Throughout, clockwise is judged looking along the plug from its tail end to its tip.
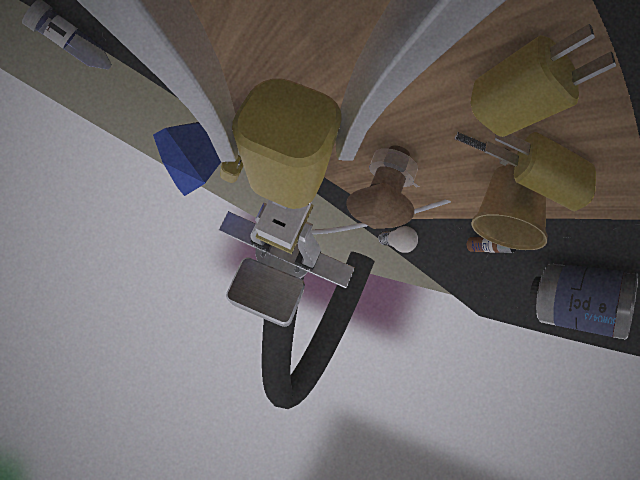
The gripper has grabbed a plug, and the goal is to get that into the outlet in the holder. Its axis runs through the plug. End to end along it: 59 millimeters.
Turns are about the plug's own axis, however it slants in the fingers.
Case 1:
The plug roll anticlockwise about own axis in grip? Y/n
no

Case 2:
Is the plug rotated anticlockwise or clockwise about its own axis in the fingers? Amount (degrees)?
clockwise, 26 deg
